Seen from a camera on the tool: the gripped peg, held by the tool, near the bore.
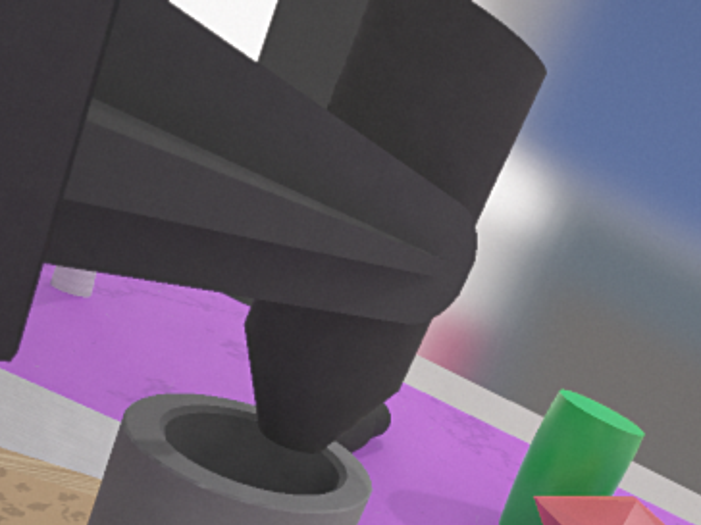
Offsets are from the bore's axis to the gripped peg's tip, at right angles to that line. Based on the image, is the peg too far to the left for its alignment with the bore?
No
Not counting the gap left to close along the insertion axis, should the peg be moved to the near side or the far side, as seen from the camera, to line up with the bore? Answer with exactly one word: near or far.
near
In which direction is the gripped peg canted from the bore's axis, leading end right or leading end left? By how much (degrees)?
Left, 1°
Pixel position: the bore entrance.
(259, 447)
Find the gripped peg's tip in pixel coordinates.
(291, 436)
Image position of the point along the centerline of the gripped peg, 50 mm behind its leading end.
(394, 194)
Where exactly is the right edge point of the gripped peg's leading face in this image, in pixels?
(323, 448)
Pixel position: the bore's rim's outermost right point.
(341, 475)
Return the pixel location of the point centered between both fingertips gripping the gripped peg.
(400, 238)
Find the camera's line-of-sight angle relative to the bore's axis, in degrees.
67°
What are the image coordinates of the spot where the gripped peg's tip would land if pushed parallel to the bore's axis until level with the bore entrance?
(291, 437)
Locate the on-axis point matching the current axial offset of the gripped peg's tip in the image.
(260, 446)
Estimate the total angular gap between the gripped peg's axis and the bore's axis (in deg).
1°
